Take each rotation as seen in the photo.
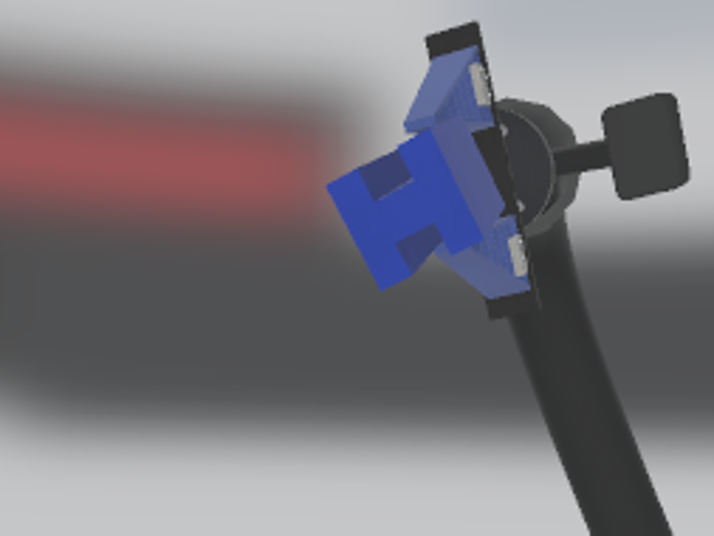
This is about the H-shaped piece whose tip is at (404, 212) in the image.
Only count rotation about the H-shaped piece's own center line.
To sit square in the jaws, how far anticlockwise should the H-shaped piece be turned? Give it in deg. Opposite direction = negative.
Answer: -13
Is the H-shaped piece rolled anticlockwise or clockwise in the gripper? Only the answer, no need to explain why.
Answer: anticlockwise
